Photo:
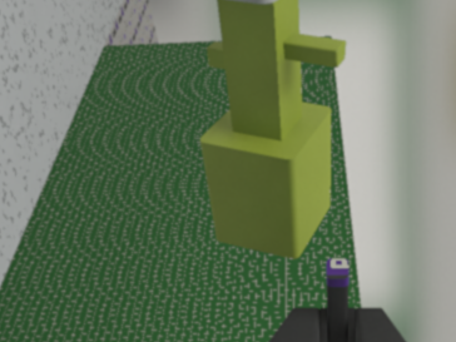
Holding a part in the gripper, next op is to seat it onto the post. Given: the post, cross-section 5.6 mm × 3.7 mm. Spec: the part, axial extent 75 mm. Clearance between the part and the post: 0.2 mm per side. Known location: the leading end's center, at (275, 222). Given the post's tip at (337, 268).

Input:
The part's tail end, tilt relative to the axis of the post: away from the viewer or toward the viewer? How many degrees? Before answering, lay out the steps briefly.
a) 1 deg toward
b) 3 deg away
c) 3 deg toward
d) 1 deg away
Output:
If it were straight, the part would be seen about 57° from end-on
It's seen about 54° from end-on
Its tail end leans 57 - 54 = 3° toward the viewer, so its leading end points away from the viewer
So: c
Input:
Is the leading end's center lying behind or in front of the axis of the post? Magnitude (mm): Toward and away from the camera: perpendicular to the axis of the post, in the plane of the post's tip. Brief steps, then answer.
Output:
Leading end at (275, 222), post at (337, 268)
Gap along the axis ≈ 6.5 mm
Pushed straight on, it lands at (278, 254)
Its miss has a component of 16.5 px away from the viewer
Scale that way ≈ 3.54 px/mm
Offset = 16.5 / 3.54 = 4.7 mm
So: behind, 4.7 mm
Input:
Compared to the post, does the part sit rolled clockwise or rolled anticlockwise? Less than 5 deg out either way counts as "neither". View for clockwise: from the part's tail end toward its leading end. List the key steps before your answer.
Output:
Across its leading end, its midline runs from (236, 213) to (315, 231)
Matched to the post, that would run from (232, 222) to (318, 223)
So it's rolled about 19° clockwise
So: clockwise
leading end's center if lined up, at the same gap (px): (337, 236)
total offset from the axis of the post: 11.1 mm
